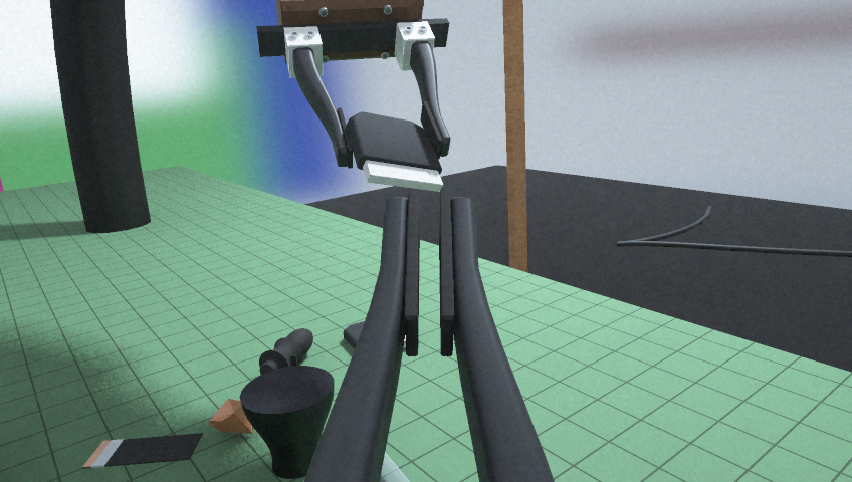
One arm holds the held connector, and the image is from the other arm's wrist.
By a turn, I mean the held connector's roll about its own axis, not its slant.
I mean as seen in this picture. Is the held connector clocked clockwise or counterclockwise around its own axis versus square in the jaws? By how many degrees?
clockwise, 18.5°
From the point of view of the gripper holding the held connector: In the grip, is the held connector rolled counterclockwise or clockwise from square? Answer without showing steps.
counterclockwise
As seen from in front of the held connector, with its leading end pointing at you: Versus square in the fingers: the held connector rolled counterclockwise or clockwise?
clockwise
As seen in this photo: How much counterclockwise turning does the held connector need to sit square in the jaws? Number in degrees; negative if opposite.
18.5
